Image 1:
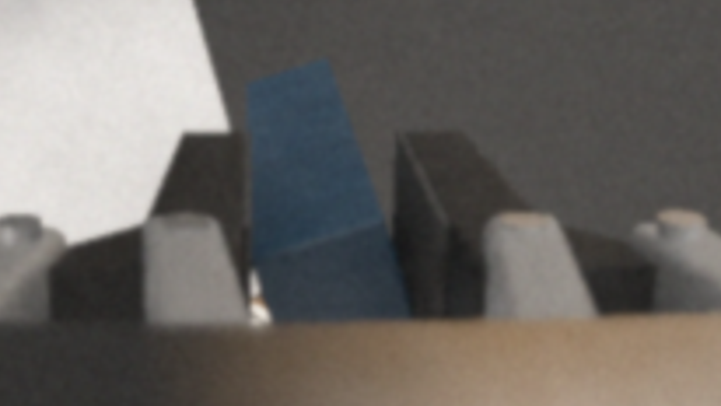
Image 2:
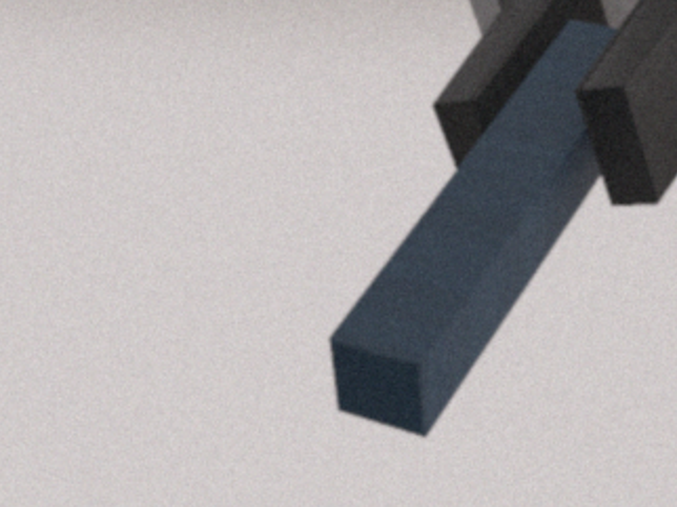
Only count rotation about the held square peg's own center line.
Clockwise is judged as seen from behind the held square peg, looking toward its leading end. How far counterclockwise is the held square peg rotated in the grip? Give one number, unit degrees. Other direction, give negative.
18
